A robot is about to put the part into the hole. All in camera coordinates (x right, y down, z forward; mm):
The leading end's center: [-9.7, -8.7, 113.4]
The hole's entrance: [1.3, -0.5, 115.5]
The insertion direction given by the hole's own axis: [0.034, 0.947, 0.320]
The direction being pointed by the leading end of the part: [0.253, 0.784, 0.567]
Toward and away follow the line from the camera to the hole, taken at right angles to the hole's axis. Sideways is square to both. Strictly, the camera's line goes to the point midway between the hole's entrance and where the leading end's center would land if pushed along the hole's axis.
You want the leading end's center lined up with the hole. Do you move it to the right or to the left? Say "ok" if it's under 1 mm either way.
right

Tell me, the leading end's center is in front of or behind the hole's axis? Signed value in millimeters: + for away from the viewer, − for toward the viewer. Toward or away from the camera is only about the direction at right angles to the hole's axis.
+1.0

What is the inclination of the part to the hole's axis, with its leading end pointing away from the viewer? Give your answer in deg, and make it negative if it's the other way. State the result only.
+16

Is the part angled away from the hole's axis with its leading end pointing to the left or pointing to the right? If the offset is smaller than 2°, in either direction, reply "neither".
right
